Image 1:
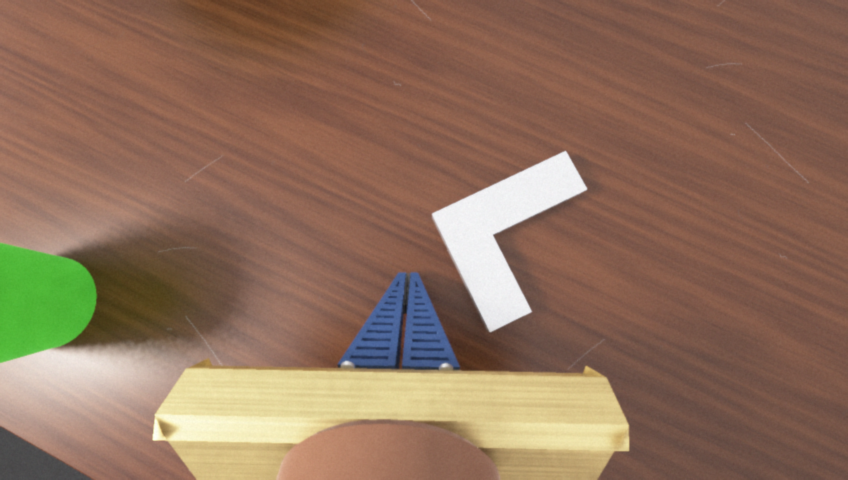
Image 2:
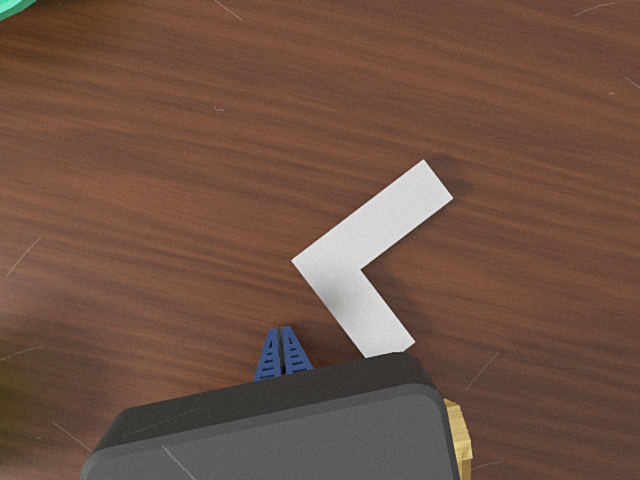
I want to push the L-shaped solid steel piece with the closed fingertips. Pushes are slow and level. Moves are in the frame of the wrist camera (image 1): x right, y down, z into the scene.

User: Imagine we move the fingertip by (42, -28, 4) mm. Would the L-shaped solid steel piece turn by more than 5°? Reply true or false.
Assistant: true

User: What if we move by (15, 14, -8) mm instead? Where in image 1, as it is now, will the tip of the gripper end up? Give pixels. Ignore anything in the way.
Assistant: (437, 307)
